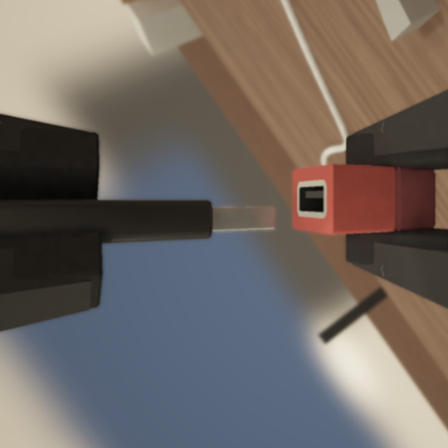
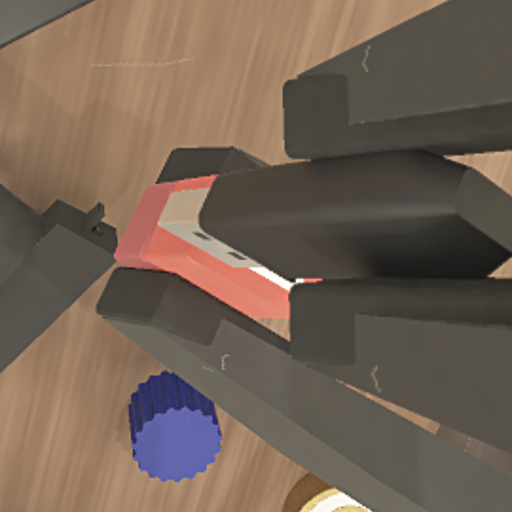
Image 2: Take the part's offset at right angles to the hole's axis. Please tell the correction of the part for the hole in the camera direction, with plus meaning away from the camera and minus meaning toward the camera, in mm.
+12.2 mm

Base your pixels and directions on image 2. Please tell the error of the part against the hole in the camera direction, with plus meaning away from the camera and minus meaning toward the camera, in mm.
-12.2 mm

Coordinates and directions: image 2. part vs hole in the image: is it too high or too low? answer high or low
high

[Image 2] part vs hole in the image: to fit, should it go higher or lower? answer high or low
low

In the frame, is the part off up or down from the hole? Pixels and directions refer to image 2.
up

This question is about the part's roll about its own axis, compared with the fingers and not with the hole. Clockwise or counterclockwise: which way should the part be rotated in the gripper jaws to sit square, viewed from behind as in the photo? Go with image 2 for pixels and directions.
Counterclockwise

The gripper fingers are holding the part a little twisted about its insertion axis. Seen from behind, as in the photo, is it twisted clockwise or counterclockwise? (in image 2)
Clockwise
